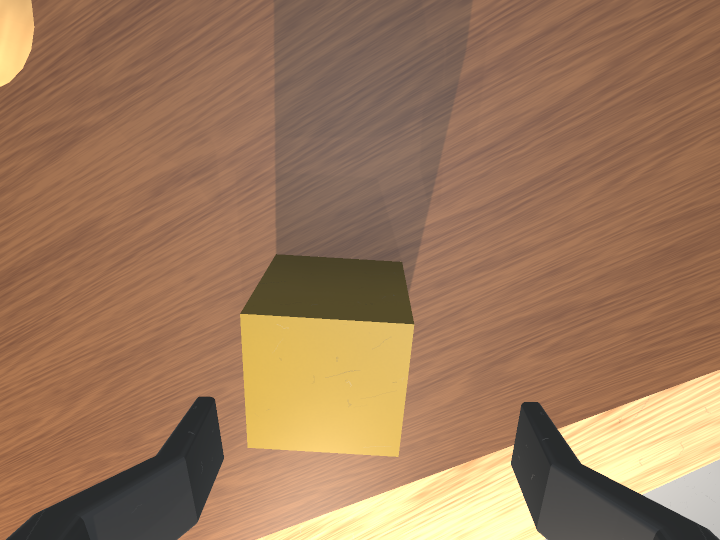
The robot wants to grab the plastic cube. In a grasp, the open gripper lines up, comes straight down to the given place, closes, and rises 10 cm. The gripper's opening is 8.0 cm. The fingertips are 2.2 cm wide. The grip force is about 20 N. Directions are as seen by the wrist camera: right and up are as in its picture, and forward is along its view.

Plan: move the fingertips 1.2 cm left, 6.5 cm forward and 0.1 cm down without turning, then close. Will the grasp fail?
No.

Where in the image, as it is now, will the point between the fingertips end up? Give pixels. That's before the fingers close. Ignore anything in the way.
(335, 376)

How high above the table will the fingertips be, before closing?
2.4 cm

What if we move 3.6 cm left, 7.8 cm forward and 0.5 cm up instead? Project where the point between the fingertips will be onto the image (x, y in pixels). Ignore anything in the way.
(284, 355)

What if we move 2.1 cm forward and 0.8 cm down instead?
(365, 432)

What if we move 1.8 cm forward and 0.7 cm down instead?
(365, 433)

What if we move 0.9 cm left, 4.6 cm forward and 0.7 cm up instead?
(339, 366)
